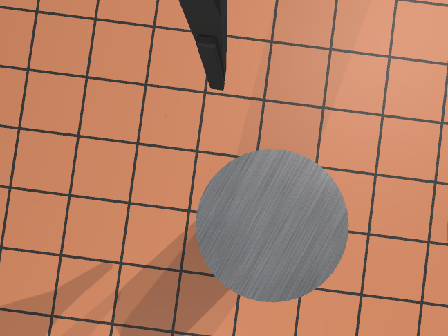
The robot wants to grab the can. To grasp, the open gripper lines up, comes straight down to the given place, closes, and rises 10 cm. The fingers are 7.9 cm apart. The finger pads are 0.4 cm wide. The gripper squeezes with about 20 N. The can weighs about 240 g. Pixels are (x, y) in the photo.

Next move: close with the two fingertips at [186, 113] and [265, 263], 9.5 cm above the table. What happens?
A finger hits the can on the way in.
